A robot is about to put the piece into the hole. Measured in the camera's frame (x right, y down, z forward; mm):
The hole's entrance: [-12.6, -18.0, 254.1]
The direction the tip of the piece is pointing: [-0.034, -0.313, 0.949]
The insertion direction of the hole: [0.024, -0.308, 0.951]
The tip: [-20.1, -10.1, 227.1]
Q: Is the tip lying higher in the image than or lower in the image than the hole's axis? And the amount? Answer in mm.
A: Higher, 0.8 mm
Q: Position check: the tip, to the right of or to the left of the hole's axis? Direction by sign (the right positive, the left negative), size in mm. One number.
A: -6.8
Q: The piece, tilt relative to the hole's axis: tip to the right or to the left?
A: Left
